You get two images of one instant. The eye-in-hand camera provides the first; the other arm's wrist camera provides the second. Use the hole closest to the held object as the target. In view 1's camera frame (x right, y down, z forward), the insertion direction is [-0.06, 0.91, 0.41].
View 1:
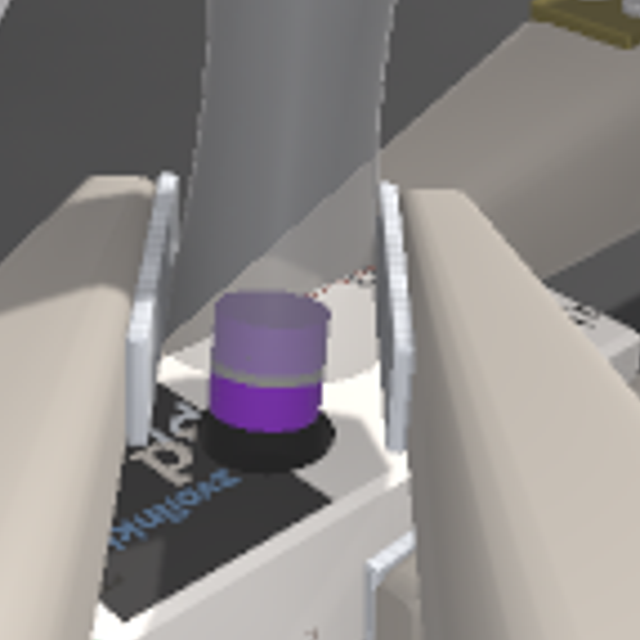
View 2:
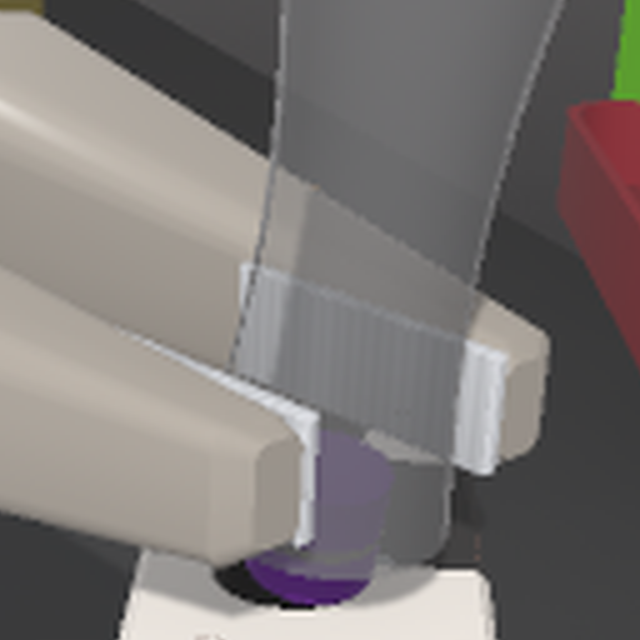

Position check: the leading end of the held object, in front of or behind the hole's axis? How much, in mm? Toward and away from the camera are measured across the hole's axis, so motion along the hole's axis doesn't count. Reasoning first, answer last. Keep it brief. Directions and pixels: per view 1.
View 1: tip at (263, 409), hole at (264, 431)
View 2: tip at (308, 566), hole at (290, 572)
Let g be the gap along the axis, d the offset away from view 1's camera, and s the offset to the right in view 1
s ≈ -0.2 mm
In view 1 it looks 1.8 mm out along the axis: 0.82 g + 0.57 d = 1.8
In view 2 it looks 0.5 mm out along the axis: 0.89 g - 0.32 d - 0.32 s = 0.5
Solving: g = 1.1 mm, d = 1.6 mm
=> Behind, 1.6 mm

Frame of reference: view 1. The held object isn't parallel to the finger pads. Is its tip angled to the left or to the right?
Left

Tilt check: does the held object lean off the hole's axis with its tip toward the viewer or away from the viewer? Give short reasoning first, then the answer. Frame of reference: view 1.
If it were straight, the held object would be seen about 56° from end-on
It's seen about 67° from end-on
Its back end leans 67 - 56 = 11° away from the viewer, so its tip points toward the viewer
=> Toward

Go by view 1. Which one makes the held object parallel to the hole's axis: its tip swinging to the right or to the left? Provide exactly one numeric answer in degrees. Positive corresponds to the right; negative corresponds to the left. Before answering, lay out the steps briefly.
Tip at (263, 409)
30 mm back along its center line: (295, 68)
If it were straight, that would be at (276, 87)
The difference has a component of 17.9 px to the right
At about 12.4 px/mm, that's 17.9 / 12.4 = 1.4 mm
Its back end leans asin(1.4 / 30) = 3° that way, so its tip points to the left
=> 3

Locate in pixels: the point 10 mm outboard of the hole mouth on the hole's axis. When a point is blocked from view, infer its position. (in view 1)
(269, 330)

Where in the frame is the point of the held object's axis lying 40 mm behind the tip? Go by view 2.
(407, 54)

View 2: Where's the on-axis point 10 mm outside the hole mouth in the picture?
(296, 452)

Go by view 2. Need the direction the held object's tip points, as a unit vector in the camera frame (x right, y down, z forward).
[-0.18, 0.77, 0.61]

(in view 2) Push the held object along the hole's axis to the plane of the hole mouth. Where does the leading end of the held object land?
(307, 579)

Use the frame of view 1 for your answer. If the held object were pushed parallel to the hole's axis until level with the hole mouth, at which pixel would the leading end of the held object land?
(263, 420)
